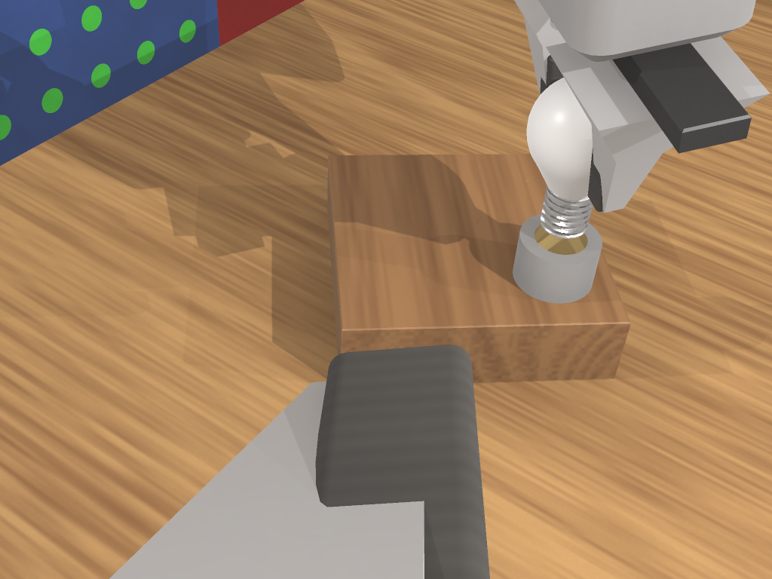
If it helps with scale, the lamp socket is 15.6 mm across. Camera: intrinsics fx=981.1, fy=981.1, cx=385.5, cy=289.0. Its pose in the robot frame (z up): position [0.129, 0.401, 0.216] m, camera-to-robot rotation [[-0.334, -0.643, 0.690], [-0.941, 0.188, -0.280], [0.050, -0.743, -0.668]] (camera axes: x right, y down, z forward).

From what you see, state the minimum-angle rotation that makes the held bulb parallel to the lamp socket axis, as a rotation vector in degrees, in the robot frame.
[0, 0, 0]

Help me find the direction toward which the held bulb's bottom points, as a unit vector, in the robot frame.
[0.00, 0.00, -1.00]

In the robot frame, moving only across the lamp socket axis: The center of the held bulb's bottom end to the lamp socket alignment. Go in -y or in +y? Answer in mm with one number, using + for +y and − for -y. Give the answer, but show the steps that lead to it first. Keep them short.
Move right ≈ 0.1 mm, along [-0.57, -0.82, 0.00]
Move away from the camera ≈ -0.1 mm, along [0.82, -0.57, 0.00]
y: 0.1 × -0.82 + -0.1 × -0.57 = 0.0 mm
So: 0.0

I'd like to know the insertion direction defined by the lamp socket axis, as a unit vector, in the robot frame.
[0.00, 0.00, -1.00]
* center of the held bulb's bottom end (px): (563, 225)
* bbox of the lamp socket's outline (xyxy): [534, 221, 587, 254]
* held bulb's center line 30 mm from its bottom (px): (582, 136)
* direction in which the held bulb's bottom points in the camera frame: [-0.05, 0.74, 0.67]
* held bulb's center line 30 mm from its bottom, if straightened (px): (582, 136)
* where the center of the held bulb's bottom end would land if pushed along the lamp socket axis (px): (560, 237)
